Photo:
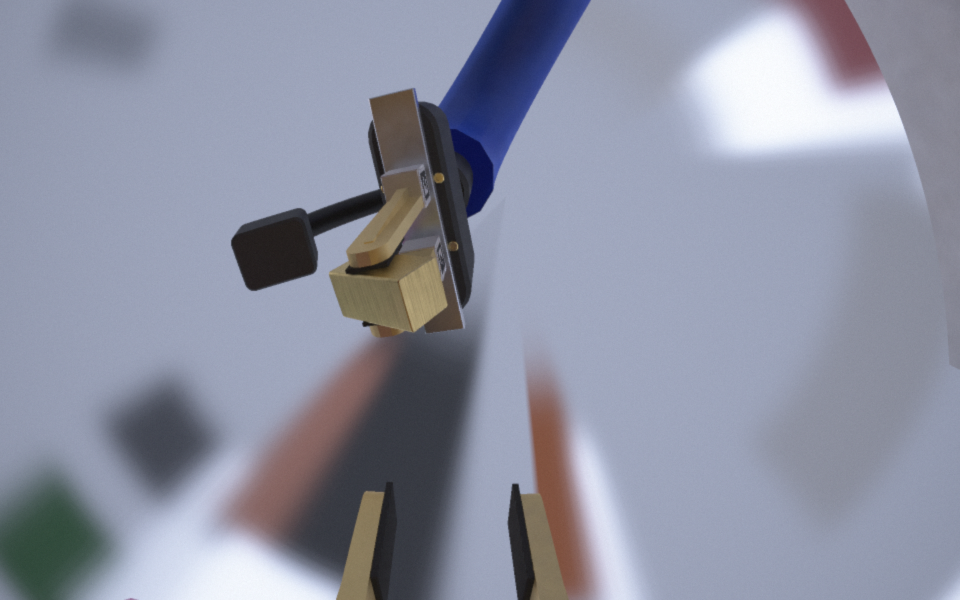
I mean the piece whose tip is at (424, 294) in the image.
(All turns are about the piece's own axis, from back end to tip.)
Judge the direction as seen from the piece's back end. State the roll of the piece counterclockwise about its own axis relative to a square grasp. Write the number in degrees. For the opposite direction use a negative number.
-0.8
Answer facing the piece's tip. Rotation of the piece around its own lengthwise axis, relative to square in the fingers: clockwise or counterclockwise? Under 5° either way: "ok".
ok
